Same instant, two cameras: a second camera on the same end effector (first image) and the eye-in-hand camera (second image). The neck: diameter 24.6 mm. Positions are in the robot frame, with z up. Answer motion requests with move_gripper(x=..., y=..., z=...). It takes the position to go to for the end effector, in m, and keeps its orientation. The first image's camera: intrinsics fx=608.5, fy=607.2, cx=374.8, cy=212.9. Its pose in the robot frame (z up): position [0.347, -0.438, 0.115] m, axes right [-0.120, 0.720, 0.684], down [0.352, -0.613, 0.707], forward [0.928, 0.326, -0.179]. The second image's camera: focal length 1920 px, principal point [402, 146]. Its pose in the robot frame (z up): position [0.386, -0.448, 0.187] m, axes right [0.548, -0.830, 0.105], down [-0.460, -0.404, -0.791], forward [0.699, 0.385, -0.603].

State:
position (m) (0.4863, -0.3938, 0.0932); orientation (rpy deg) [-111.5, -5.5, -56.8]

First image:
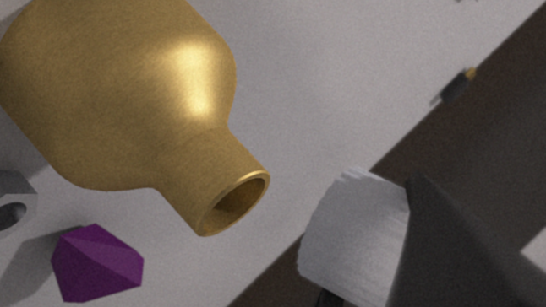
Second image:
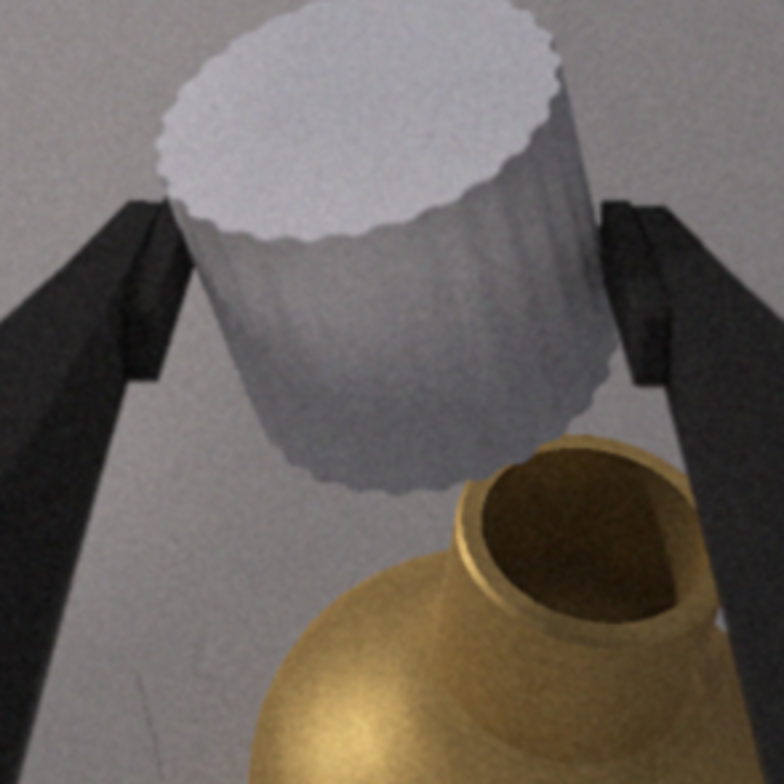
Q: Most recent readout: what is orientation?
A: [-111.5, -5.5, -56.8]
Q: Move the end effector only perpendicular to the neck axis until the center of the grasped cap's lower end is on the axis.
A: move_gripper(x=0.4978, y=-0.4065, z=0.0932)
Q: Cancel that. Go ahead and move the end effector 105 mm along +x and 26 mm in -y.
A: move_gripper(x=0.5913, y=-0.4198, z=0.0932)
